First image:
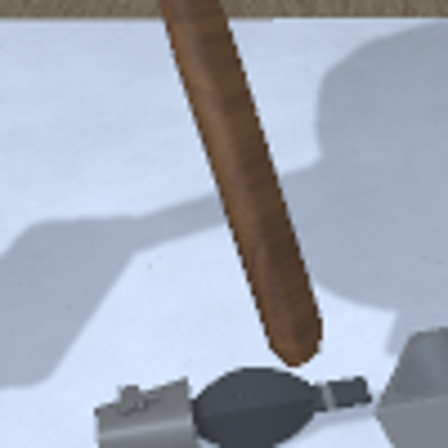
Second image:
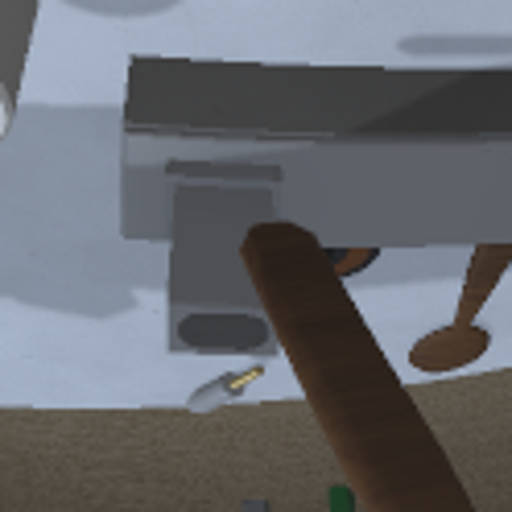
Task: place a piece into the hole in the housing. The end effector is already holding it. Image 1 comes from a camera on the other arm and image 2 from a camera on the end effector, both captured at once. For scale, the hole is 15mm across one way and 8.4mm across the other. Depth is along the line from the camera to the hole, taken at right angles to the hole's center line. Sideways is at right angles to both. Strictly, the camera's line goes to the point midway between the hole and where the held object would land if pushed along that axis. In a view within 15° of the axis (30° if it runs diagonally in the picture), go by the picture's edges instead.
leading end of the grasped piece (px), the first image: [304, 358]
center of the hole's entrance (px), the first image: [427, 363]
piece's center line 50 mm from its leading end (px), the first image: [200, 33]
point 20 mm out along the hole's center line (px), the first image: [368, 246]
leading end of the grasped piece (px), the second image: [270, 230]
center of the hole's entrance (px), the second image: [223, 331]
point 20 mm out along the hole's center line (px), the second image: [225, 417]
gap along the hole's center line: 1.1 mm
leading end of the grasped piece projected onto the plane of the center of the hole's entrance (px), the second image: [270, 225]
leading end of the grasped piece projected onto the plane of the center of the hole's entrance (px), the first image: [307, 364]
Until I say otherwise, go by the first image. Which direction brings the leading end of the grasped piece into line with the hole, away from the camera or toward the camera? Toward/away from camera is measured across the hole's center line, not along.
toward
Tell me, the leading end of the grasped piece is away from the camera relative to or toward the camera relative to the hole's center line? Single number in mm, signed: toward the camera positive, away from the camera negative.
-17.9
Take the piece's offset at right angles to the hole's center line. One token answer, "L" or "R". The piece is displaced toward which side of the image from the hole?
L
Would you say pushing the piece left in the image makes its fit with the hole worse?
Yes
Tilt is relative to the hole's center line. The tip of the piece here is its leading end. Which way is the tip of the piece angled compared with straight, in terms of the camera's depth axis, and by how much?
Toward the camera, 11°
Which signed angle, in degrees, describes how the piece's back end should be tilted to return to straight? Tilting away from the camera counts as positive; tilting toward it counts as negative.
-11°
